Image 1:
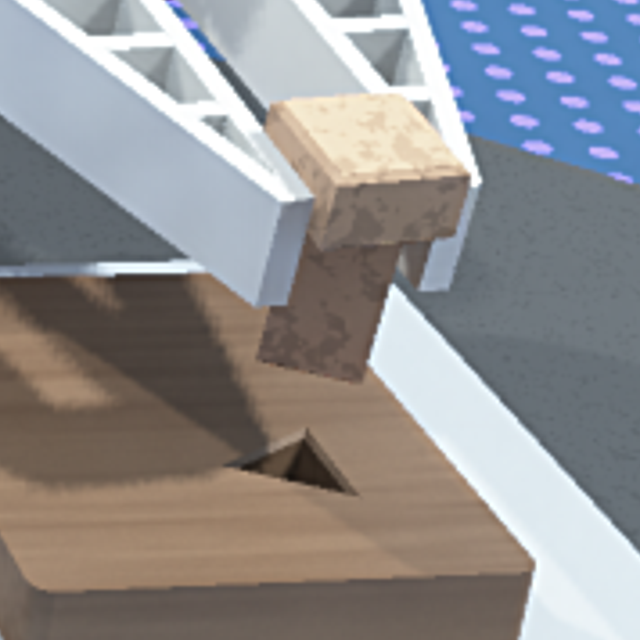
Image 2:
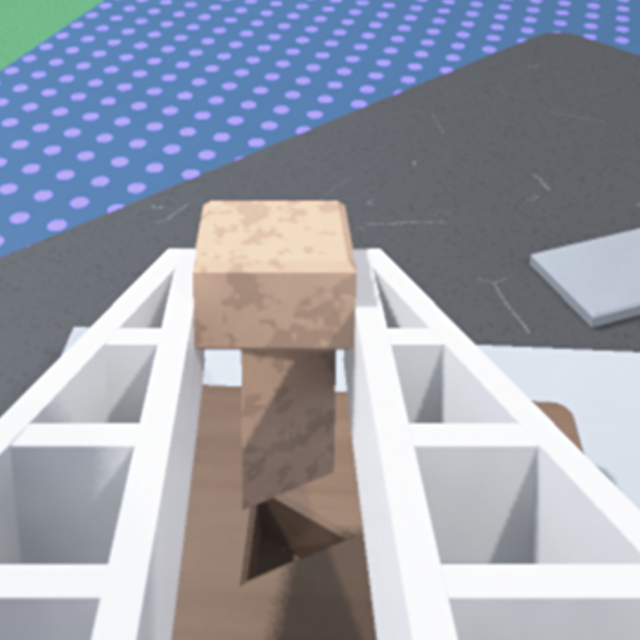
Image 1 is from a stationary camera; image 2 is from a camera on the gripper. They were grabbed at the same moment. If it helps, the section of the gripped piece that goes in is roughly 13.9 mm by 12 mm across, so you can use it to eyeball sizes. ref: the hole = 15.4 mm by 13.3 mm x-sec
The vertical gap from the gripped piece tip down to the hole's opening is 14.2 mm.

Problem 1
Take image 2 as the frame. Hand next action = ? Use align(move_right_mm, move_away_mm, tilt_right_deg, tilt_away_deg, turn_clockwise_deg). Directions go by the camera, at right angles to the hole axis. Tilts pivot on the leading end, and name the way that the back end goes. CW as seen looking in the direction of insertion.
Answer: align(1.1, 2.9, -1, -9, 5)
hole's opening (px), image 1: [295, 463]
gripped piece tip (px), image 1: [309, 358]
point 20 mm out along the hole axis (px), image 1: [320, 331]
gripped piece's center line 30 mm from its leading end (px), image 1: [360, 173]
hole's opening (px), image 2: [283, 531]
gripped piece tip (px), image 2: [274, 477]
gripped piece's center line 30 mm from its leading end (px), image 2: [274, 276]
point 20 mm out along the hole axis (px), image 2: [280, 428]
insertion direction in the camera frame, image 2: [0.02, 0.90, 0.44]
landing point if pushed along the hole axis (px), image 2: [276, 549]
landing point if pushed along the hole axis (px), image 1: [292, 451]

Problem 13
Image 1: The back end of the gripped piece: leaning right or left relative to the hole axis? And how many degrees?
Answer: right, 4 degrees

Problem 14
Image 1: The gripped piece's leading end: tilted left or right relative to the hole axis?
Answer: left
